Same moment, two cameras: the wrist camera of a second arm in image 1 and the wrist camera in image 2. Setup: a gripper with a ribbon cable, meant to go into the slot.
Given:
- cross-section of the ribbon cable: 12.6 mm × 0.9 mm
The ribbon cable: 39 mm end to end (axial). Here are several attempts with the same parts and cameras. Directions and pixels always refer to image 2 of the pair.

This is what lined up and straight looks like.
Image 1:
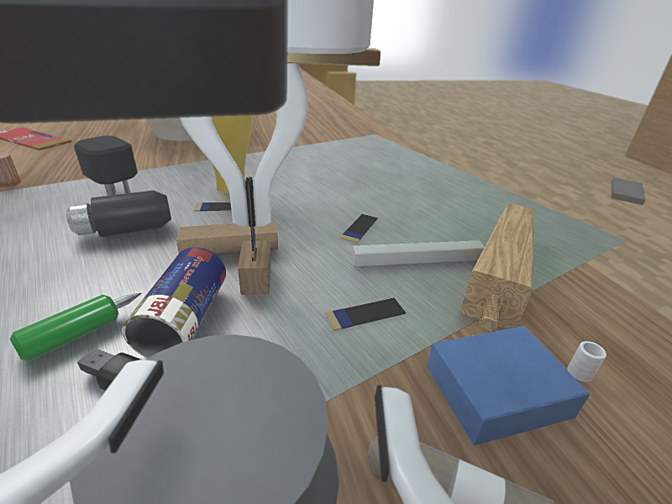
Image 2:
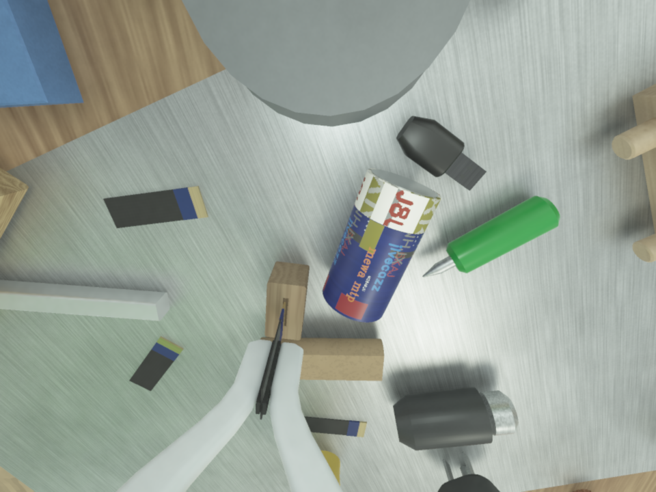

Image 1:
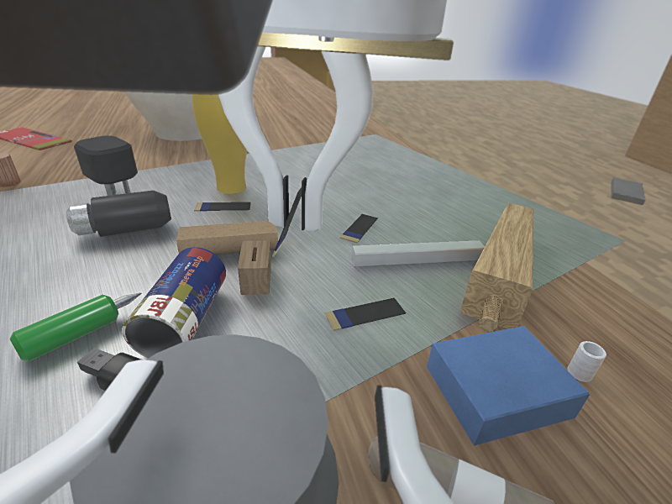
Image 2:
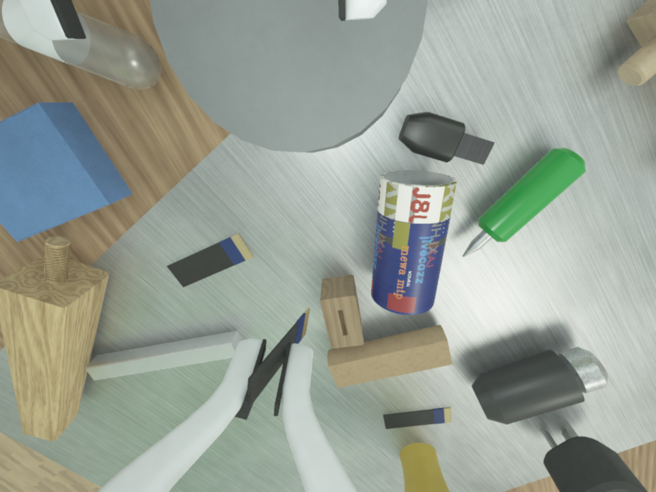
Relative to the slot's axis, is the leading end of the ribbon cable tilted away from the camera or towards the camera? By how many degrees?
Away, 5°
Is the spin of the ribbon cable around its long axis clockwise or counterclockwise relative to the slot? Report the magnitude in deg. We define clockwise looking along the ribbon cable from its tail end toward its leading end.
Clockwise, 20°
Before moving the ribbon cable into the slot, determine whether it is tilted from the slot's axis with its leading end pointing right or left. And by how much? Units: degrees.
Right, 20°
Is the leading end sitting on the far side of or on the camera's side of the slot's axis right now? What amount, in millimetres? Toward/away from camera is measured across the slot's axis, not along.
Camera's side, 7.6 mm
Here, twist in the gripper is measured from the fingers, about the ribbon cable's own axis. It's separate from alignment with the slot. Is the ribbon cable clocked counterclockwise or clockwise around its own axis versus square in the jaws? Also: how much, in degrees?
Clockwise, 3°

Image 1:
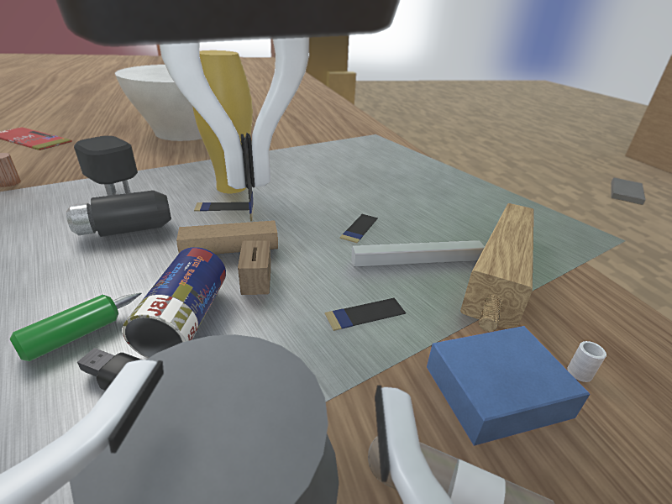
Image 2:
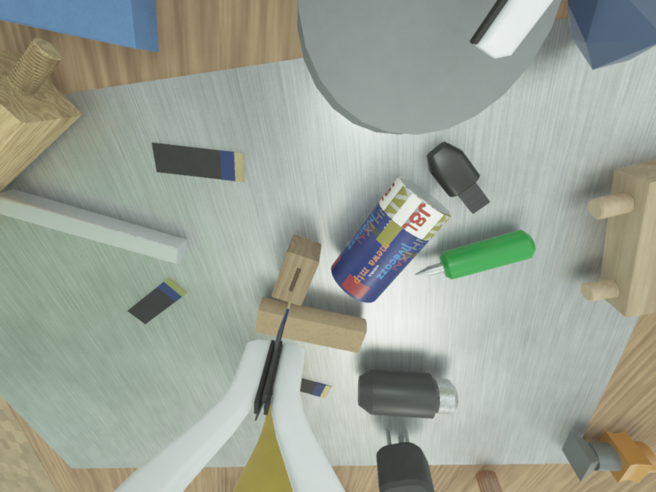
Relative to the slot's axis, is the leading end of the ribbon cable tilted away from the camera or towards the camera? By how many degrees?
0°
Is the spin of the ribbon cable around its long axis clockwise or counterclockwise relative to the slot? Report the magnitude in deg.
0°
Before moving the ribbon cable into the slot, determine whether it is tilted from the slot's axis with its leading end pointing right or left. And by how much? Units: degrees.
0°
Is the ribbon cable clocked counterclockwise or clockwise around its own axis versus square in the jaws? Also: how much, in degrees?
Clockwise, 14°

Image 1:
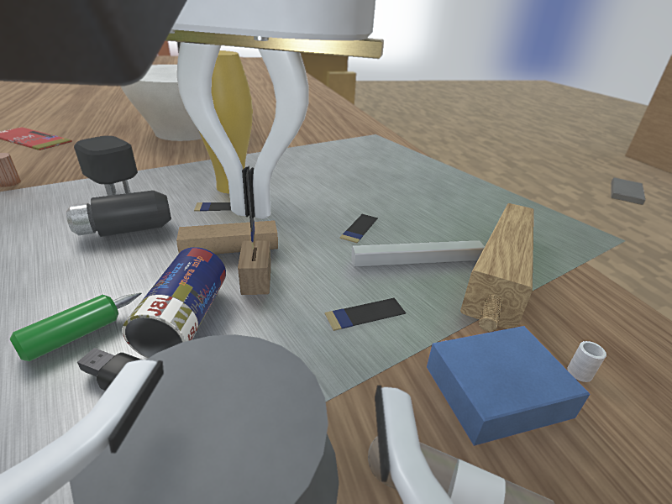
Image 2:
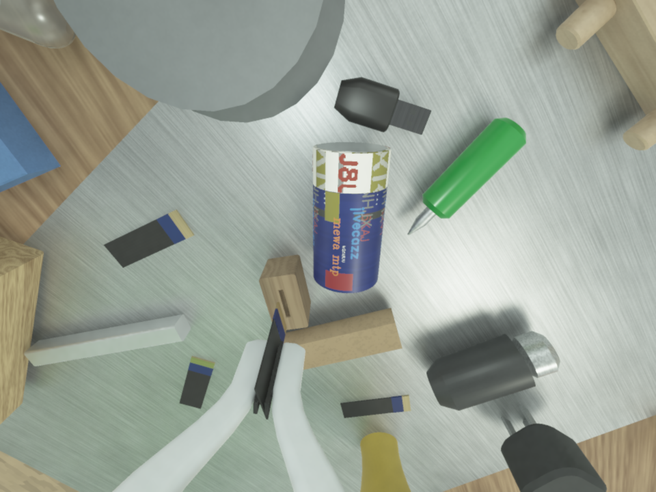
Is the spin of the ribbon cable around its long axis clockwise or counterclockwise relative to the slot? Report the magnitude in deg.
0°
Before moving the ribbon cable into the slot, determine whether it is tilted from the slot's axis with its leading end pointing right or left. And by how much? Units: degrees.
0°
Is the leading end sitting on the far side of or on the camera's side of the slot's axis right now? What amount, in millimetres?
Far side, 0.4 mm
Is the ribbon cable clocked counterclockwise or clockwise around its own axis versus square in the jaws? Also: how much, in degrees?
Counterclockwise, 17°

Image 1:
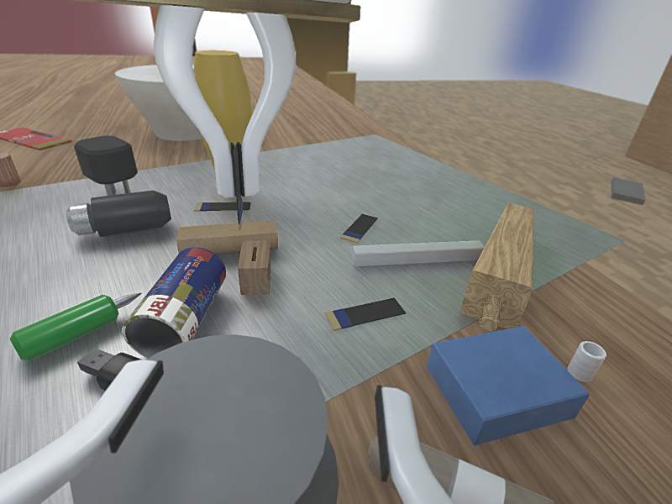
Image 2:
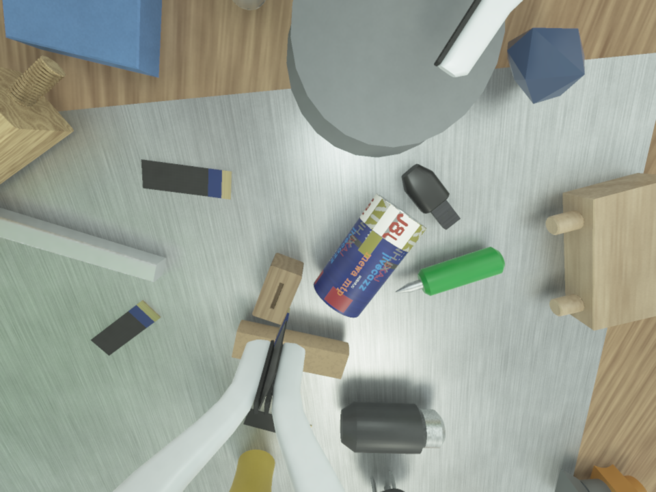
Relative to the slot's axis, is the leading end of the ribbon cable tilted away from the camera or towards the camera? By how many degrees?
Away, 4°
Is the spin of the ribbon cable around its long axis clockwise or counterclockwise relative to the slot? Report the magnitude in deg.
Clockwise, 1°
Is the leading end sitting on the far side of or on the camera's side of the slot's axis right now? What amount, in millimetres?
Far side, 0.2 mm
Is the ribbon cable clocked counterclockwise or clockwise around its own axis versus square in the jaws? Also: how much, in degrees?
Clockwise, 16°
